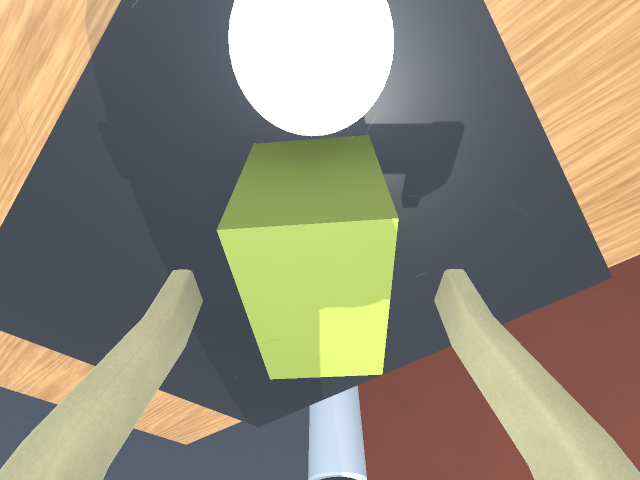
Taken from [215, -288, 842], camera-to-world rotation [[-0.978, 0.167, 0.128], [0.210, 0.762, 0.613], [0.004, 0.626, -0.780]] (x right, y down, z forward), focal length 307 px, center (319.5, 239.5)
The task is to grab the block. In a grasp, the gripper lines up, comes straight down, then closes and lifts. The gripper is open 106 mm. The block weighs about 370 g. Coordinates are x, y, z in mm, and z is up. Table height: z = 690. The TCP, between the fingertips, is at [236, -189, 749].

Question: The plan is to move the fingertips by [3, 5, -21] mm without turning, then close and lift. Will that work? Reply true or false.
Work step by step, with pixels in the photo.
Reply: Open fingertips: [209, 262] and [419, 262]
Their height above the table: 38 mm
Way in: clear.
The fingers overlap it by 35 mm from their tips.
Width at the pads: 58 mm
Once gripped, the pads press on it head-on.
Weight: about 370 g
Center of mass: [318, 259], 2 mm horizontally from the middle of where it's gripped
The pads can hold that.
Answer: true
